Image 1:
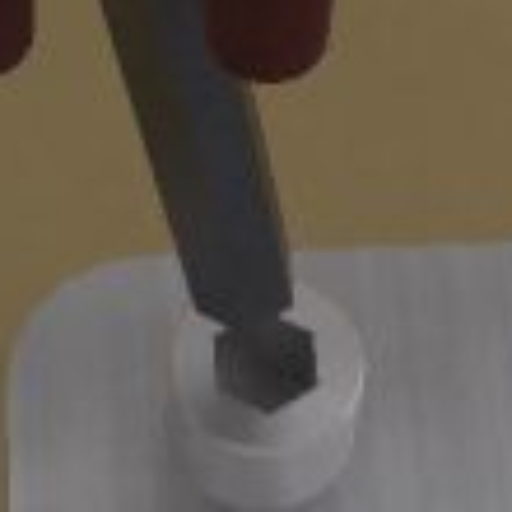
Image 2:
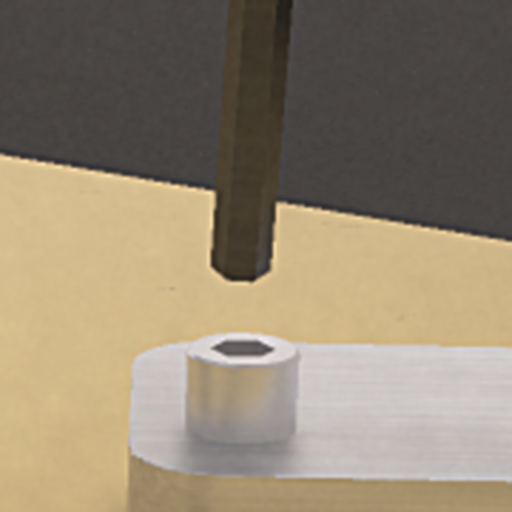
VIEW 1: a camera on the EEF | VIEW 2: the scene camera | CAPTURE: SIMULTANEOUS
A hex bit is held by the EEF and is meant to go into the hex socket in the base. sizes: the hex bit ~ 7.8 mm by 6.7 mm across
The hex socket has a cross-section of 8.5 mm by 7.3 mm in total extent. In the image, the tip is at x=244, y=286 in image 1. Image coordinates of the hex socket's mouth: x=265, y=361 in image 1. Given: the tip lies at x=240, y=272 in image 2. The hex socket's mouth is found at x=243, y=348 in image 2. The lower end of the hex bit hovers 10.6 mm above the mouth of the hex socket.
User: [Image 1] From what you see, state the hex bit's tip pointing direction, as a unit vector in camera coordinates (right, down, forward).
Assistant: [0.17, 0.51, 0.84]
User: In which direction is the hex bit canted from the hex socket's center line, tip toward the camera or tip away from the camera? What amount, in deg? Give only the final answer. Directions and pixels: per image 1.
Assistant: Away, 3°
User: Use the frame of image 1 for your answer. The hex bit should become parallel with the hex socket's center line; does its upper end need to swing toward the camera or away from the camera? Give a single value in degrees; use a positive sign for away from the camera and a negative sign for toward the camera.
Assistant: 3
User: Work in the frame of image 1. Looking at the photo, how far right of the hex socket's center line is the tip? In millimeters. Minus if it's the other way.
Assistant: -2.0
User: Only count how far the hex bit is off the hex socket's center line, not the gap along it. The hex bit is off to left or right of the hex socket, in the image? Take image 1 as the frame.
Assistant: Left
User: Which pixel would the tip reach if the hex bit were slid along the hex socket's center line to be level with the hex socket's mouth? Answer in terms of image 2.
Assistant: x=237, y=352
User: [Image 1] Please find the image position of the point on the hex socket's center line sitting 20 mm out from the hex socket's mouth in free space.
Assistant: x=279, y=231
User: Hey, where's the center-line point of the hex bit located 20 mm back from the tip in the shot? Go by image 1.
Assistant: x=209, y=156
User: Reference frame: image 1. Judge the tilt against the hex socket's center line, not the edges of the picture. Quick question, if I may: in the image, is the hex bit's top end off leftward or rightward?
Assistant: It is off 8° leftward.
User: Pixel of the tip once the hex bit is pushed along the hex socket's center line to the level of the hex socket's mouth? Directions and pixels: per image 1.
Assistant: x=238, y=352
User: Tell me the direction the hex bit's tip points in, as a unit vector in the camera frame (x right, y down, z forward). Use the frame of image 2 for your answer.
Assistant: [-0.08, 0.93, 0.36]
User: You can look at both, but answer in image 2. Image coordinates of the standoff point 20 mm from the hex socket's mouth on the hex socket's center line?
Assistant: x=248, y=196
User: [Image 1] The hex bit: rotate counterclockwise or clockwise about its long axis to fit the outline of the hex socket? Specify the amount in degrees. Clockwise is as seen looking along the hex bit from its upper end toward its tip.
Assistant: Counterclockwise, 3°
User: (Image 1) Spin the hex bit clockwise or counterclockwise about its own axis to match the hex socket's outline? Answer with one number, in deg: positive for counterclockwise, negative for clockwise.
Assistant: 3
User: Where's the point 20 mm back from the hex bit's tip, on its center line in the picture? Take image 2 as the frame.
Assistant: x=251, y=124
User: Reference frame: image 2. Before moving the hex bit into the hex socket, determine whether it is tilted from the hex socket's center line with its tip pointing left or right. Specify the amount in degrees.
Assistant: Left, 2°
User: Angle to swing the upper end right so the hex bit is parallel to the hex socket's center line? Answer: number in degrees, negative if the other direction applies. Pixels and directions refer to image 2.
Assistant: -2
